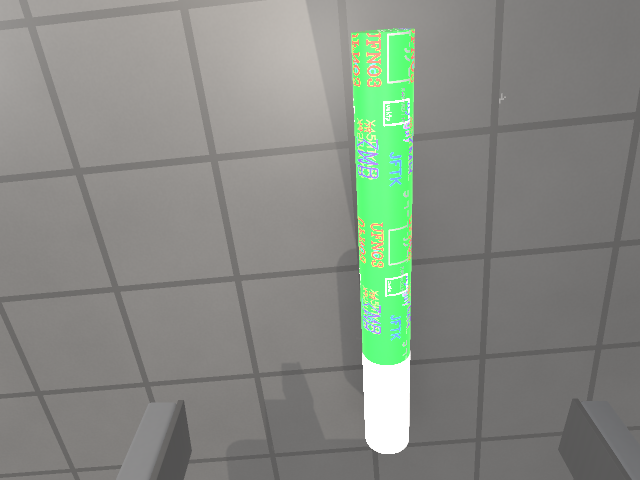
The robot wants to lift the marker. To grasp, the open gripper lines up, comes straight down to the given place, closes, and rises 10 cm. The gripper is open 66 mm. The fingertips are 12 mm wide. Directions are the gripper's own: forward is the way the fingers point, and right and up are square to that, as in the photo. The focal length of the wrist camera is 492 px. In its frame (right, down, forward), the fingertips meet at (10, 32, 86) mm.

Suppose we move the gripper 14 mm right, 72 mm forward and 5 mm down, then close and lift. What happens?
It's held firmly, and lifts cleanly.

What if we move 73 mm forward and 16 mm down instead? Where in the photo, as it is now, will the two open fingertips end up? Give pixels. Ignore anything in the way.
(247, 291) and (452, 290)

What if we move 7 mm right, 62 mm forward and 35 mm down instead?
(269, 357) and (476, 357)

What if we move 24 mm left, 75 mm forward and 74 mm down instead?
(193, 417) and (368, 417)
